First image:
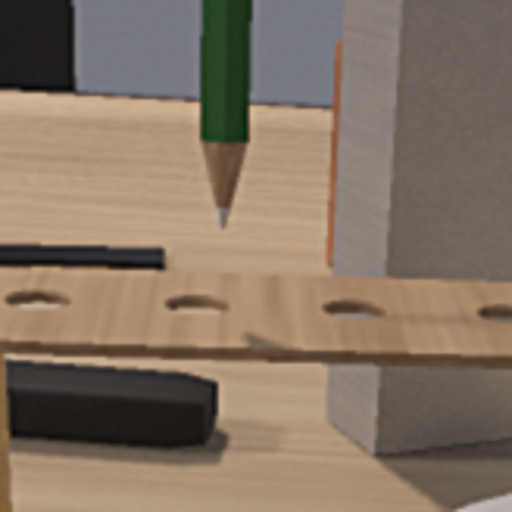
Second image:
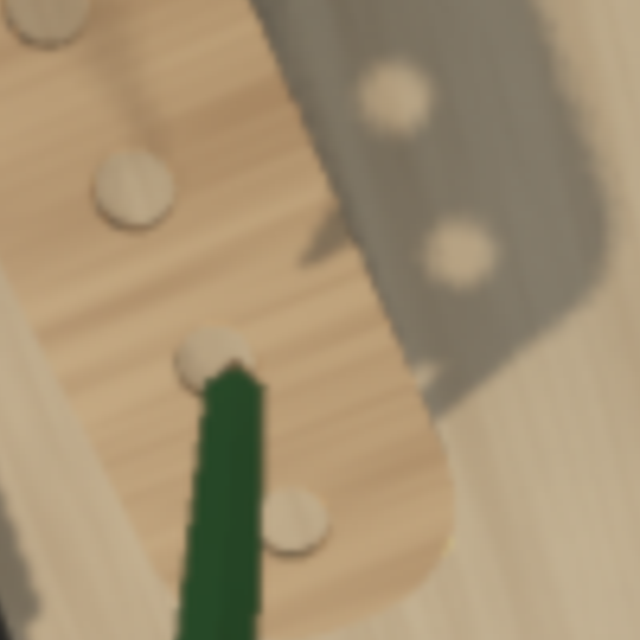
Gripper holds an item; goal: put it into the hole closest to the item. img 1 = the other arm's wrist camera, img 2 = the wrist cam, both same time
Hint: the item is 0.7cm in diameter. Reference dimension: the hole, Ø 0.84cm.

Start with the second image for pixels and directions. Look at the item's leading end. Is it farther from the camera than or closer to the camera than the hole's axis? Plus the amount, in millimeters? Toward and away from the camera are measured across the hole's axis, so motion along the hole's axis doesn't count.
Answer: 4.7 mm closer
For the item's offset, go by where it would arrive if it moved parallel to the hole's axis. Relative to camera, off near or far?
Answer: Near
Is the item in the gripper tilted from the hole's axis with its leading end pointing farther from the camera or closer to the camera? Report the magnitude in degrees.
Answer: 0 degrees
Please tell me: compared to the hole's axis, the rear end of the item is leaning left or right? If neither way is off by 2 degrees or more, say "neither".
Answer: neither
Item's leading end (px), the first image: (223, 228)
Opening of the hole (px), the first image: (198, 304)
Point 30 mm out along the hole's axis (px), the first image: (200, 69)
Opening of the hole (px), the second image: (215, 362)
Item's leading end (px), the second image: (236, 359)
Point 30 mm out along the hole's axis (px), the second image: (204, 474)
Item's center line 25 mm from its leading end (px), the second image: (229, 456)
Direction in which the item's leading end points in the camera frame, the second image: [0.00, -0.39, 0.92]
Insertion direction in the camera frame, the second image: [0.00, -0.39, 0.92]
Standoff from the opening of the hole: 11.2 mm
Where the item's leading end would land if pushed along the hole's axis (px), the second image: (239, 323)
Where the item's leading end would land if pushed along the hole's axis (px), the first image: (221, 313)
